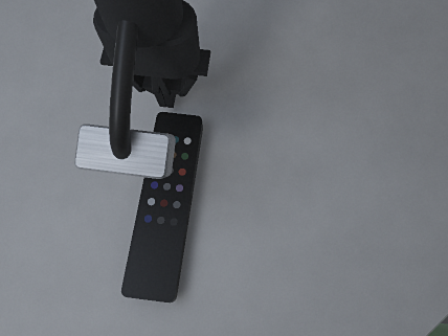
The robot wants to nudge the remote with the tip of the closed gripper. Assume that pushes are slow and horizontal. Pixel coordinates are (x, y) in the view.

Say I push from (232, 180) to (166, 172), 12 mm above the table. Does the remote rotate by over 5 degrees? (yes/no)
yes
